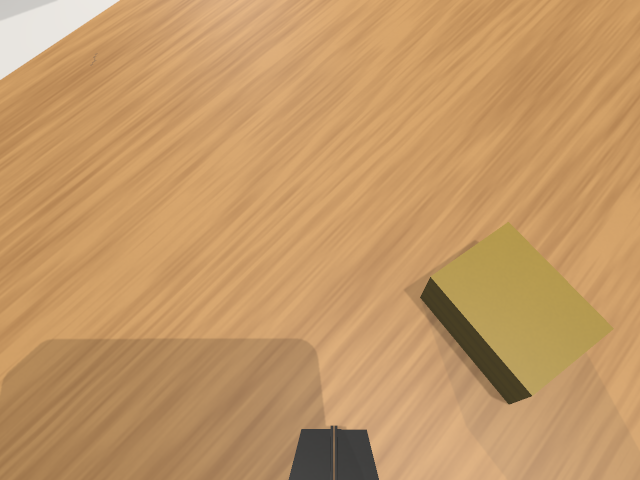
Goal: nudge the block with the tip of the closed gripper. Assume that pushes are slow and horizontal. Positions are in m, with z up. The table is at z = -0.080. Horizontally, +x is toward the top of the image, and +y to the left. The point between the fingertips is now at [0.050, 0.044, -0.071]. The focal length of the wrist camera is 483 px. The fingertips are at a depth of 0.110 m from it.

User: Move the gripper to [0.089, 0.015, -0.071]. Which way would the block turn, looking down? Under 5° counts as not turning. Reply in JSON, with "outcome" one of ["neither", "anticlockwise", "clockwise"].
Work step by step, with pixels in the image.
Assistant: The push goes from [333, 450] to [444, 288].
In the image, it goes mostly up.
The center of mass is at [508, 311].
The push's line passes left of the center of mass.
Pushing up, left of the center of mass, turns it clockwise.
Answer: {"outcome": "clockwise"}

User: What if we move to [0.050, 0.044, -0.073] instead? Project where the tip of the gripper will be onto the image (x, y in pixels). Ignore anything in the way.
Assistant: [333, 450]

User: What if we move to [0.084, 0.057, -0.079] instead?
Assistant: [284, 317]
